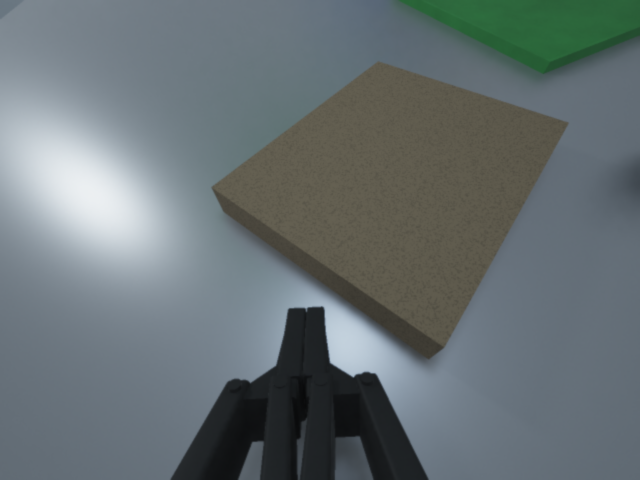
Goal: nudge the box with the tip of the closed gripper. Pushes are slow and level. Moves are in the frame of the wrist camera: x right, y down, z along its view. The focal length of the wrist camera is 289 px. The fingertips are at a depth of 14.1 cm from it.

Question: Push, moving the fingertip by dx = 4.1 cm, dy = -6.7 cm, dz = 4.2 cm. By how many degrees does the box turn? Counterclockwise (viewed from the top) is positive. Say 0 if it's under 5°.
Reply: 0
